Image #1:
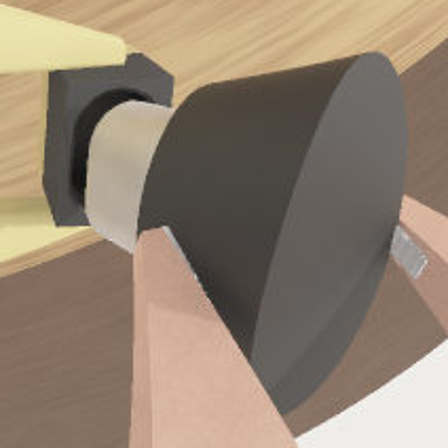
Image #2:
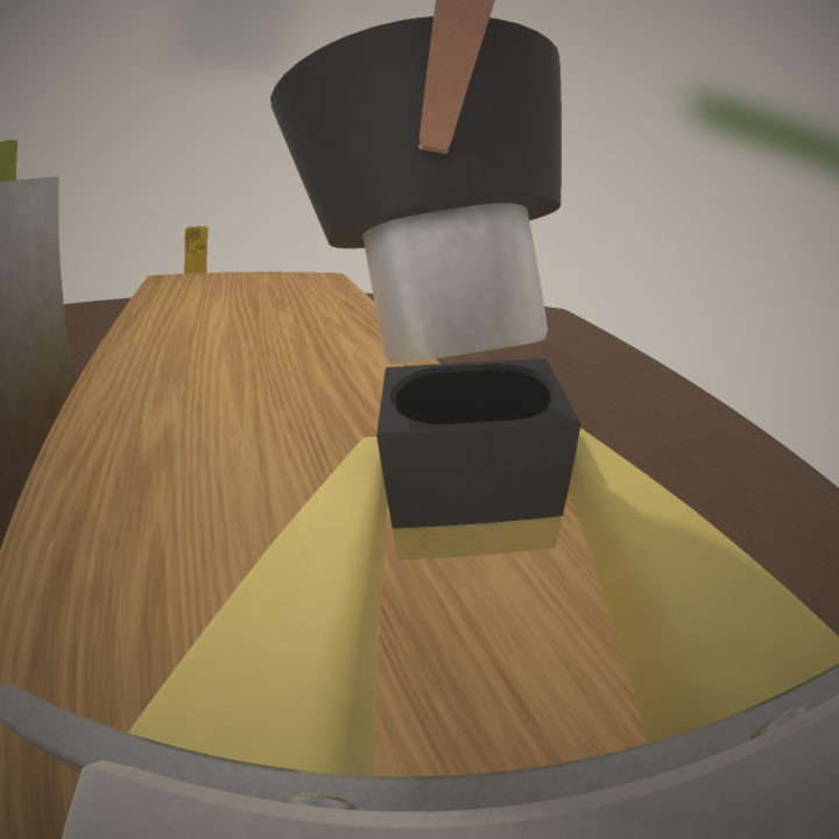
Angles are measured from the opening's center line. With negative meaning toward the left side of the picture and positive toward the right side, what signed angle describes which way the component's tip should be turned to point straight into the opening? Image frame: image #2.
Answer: -8°
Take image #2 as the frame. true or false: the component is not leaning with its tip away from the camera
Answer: true
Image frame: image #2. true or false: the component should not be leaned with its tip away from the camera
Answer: false
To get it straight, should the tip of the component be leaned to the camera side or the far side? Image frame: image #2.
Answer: Lean it 21° to the far side.
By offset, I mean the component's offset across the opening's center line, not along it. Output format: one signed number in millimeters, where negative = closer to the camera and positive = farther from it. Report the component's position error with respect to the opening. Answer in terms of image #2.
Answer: -1.7
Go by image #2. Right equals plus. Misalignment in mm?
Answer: -1.1 mm
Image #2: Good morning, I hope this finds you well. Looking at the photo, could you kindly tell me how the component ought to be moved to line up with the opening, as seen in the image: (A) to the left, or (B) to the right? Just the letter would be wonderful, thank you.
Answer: B
